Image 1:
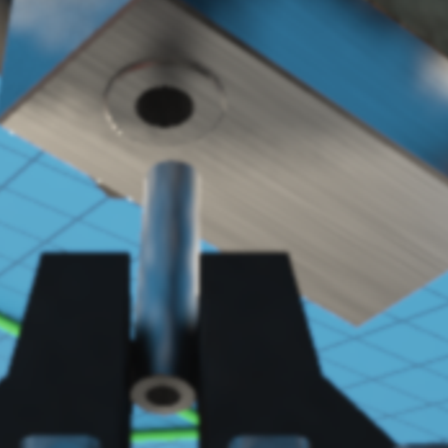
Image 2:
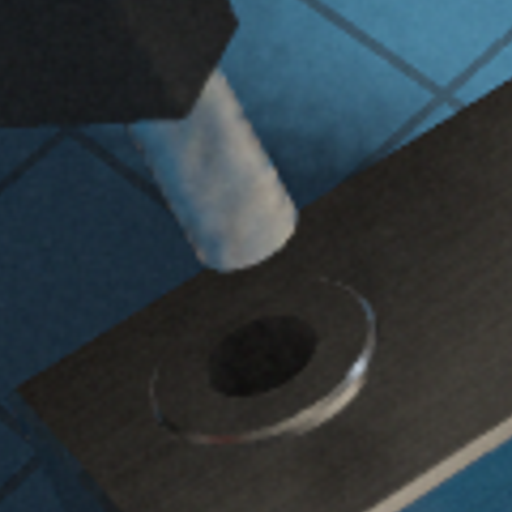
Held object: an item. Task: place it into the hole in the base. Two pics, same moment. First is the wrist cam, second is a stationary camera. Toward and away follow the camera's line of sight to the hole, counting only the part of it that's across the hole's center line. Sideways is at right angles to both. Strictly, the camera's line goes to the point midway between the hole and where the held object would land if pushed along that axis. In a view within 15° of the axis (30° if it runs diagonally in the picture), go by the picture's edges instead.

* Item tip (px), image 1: (172, 180)
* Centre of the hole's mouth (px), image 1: (164, 107)
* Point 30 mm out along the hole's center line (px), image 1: (164, 310)
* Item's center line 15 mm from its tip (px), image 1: (168, 280)
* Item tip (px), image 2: (246, 232)
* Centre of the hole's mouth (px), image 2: (261, 355)
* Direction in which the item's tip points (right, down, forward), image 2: [0.30, 0.74, 0.60]
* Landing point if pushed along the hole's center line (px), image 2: (298, 344)
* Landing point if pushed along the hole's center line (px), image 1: (172, 120)
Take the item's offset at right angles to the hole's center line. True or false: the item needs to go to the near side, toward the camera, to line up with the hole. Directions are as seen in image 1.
True
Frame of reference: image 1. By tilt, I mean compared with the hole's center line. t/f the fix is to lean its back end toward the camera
false
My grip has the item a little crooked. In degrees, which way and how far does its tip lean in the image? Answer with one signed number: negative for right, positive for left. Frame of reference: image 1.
-2.3°
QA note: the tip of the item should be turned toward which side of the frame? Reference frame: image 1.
Left
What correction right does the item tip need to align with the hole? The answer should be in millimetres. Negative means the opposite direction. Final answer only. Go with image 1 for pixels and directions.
-1.0
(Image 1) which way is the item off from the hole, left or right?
right
